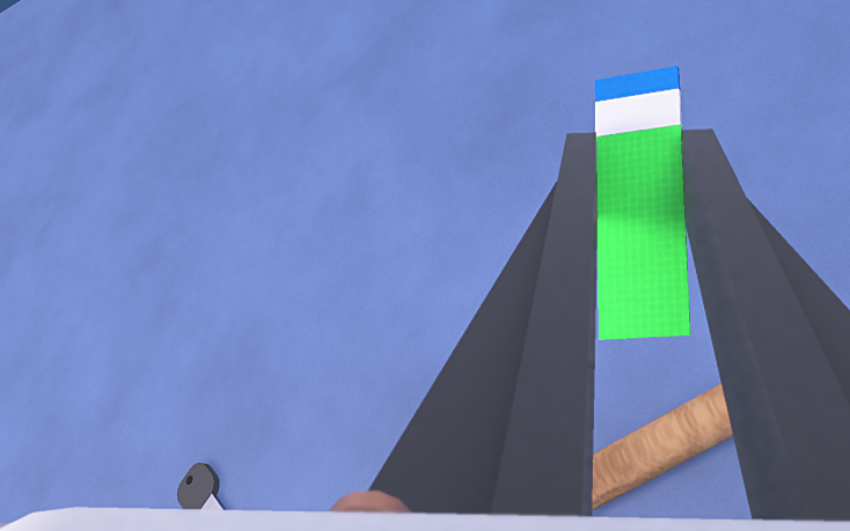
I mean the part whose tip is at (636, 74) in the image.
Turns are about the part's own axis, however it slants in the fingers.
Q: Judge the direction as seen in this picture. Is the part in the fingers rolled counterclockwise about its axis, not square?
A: yes

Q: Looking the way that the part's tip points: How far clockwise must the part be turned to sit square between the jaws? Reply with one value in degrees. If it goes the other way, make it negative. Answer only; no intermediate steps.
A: +17

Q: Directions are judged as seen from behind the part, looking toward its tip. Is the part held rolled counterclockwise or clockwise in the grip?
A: counterclockwise
